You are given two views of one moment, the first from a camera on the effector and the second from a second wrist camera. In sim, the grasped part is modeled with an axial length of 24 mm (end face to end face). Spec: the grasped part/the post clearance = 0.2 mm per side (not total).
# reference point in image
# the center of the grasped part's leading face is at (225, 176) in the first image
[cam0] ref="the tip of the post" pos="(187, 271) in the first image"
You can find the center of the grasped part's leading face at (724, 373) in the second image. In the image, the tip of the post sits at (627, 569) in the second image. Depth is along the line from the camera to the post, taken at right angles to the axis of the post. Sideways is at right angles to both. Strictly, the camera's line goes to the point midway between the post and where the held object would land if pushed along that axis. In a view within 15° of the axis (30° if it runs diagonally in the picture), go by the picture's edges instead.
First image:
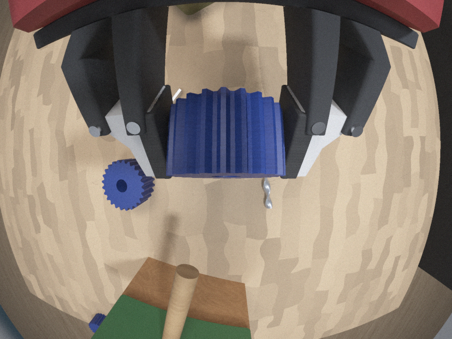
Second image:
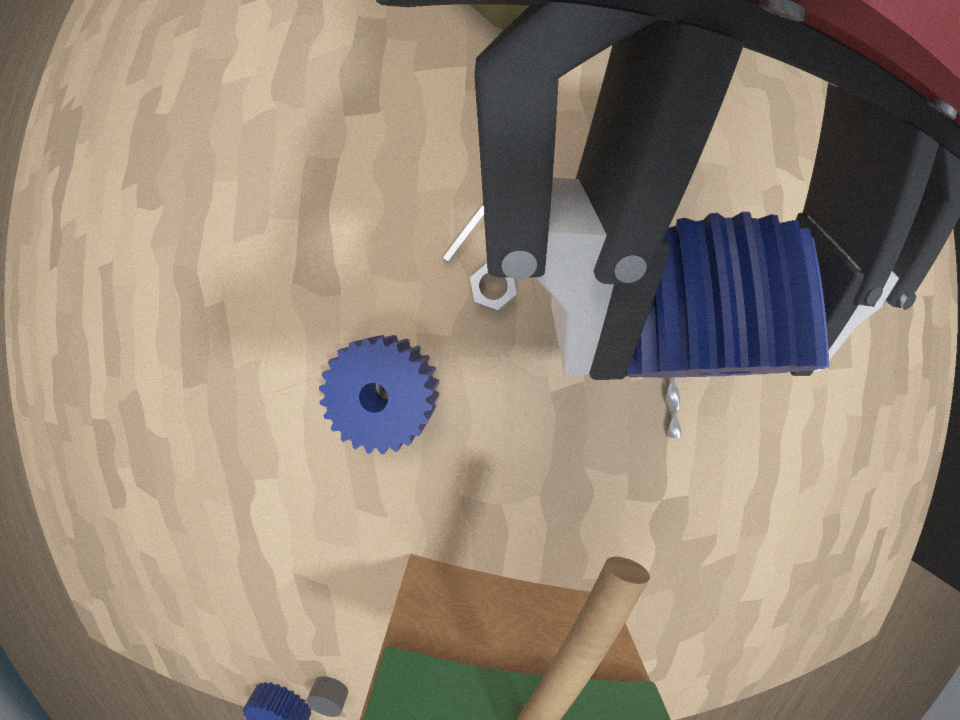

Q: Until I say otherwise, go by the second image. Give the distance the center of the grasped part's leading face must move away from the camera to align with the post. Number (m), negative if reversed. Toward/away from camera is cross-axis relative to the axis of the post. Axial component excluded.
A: -0.003

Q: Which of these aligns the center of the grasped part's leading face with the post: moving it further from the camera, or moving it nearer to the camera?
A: nearer

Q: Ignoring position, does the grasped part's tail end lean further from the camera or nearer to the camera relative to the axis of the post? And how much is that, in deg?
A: further, 1 degree
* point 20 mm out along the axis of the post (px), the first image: (197, 232)
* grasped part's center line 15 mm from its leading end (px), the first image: (225, 135)
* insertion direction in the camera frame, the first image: [-0.27, 0.96, 0.11]
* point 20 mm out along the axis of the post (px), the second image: (666, 485)
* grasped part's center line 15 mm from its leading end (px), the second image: (720, 296)
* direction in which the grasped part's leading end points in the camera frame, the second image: [0.00, 1.00, -0.08]
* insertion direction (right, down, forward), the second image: [-0.27, 0.96, 0.11]
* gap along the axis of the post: 0.044 m
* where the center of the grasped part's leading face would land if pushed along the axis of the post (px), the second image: (645, 571)
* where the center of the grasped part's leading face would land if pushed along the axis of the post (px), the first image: (197, 273)

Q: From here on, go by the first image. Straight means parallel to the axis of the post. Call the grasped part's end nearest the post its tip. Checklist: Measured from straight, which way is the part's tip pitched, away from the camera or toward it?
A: The tip is pitched 11° toward the camera.

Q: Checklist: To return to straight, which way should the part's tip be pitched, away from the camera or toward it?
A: The tip should be pitched 11° away from the camera.
